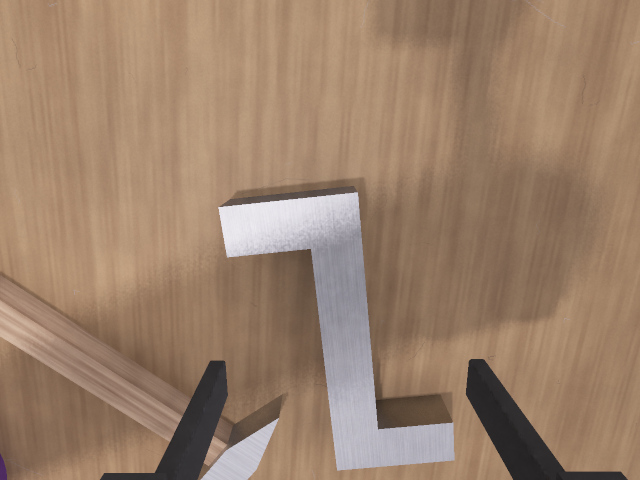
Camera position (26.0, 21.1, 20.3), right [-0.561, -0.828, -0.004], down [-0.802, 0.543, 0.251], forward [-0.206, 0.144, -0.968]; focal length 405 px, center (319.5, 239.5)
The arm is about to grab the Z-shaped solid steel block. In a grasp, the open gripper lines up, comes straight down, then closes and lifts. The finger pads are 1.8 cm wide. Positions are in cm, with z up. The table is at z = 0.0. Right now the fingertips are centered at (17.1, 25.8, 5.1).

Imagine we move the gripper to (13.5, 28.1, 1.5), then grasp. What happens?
A finger hits the Z-shaped solid steel block on the way in.

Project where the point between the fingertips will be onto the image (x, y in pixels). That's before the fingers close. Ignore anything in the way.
(342, 408)
